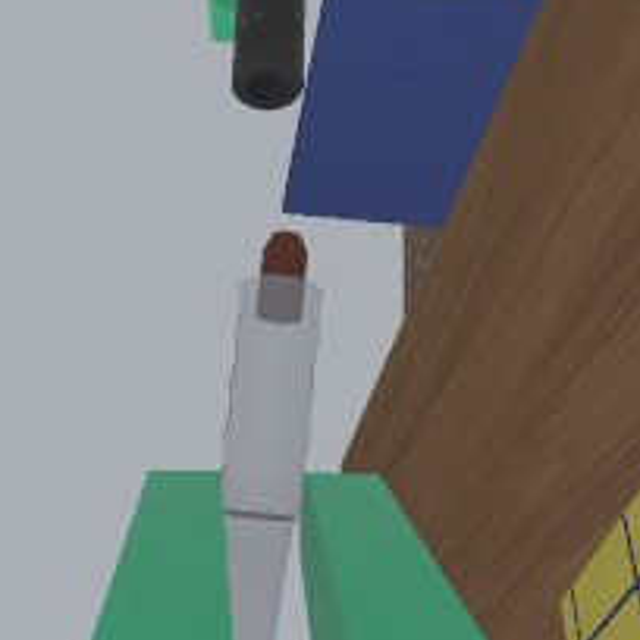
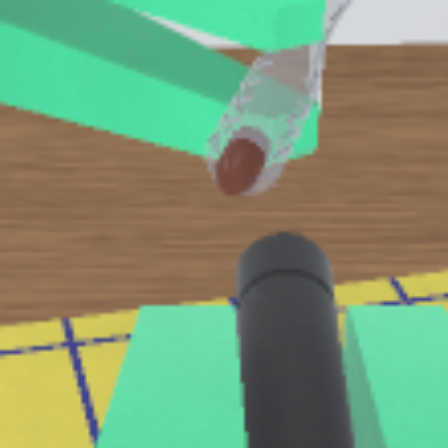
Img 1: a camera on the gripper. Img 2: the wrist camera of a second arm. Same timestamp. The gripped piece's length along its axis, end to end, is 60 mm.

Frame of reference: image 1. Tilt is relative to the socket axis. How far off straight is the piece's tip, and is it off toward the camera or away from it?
14°, toward the camera

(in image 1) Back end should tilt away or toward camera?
toward

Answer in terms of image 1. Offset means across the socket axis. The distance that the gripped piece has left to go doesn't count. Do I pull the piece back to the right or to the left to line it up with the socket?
left

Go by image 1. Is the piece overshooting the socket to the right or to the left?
right

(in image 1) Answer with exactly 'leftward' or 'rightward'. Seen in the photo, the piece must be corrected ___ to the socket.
leftward

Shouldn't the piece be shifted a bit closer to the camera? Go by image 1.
No

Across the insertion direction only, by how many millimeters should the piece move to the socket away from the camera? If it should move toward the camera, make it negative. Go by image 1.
+4.2 mm

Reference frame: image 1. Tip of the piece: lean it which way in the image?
Left

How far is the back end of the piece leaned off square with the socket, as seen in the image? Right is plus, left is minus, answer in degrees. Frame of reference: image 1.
-4°
